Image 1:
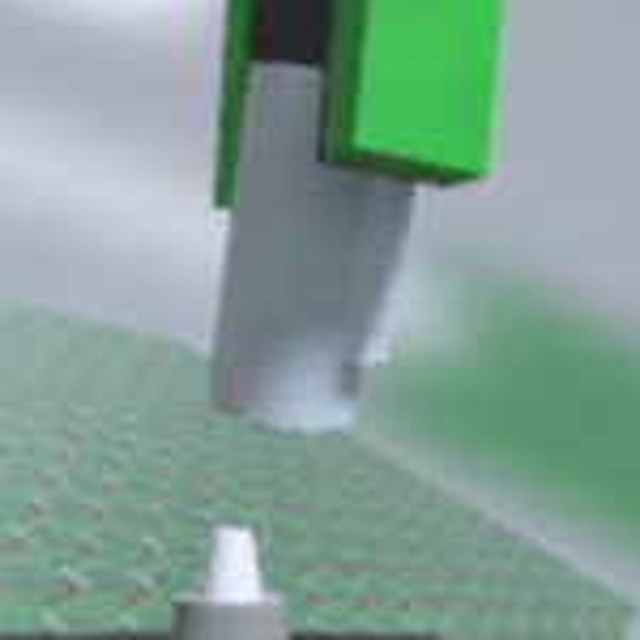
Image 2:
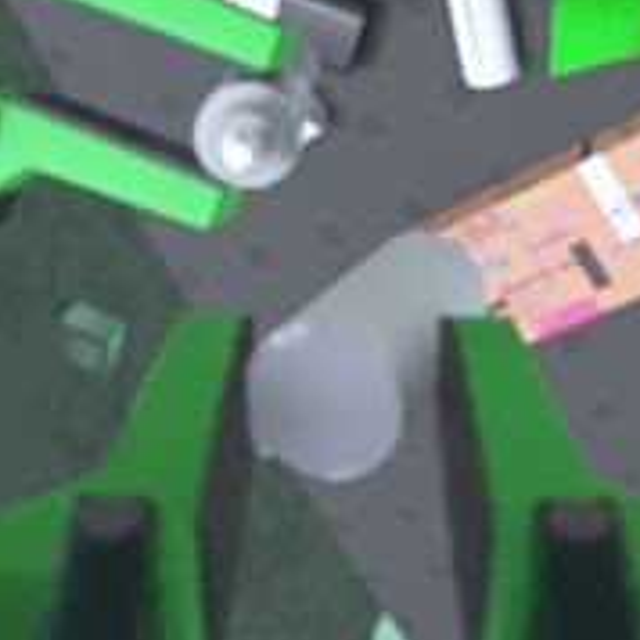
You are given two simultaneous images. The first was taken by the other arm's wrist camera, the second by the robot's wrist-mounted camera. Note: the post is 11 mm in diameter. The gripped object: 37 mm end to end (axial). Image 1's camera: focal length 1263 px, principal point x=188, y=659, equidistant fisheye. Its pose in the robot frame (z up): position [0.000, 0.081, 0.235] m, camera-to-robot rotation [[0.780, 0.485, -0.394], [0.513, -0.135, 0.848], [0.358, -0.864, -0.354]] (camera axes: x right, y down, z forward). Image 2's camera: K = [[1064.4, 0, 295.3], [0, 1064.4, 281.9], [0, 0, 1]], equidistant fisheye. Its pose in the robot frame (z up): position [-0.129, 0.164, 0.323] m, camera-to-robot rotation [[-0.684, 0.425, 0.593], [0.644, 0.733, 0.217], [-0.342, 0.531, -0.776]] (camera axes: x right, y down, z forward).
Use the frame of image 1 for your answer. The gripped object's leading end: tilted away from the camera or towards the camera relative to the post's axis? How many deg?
Away, 19°
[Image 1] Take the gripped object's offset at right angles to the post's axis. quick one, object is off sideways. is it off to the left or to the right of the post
to the right
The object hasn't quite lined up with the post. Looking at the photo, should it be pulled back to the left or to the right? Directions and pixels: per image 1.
It should be pulled back to the left.
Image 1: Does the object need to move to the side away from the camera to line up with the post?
No
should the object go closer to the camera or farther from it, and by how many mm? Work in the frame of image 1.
closer to the camera, 28.7 mm
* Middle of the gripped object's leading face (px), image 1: x=280, y=407
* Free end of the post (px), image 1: x=232, y=531
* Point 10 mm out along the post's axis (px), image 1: x=235, y=416
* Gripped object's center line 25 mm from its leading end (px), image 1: x=314, y=183
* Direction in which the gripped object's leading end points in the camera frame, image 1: [-0.12, 0.87, 0.48]
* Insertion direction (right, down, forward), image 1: [-0.02, 0.98, 0.17]
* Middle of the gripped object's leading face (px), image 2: x=426, y=293
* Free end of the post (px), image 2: x=237, y=156
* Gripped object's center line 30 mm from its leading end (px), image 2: x=345, y=378
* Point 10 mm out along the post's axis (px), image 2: x=229, y=173
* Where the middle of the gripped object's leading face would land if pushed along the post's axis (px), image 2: x=420, y=264
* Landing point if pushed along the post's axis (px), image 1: x=277, y=514
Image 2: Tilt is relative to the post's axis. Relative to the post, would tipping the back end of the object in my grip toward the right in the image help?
Yes
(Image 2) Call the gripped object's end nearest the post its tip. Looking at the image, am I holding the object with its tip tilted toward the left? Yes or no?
No
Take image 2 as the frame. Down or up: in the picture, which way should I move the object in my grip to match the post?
up
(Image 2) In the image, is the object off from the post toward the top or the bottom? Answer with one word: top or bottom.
bottom
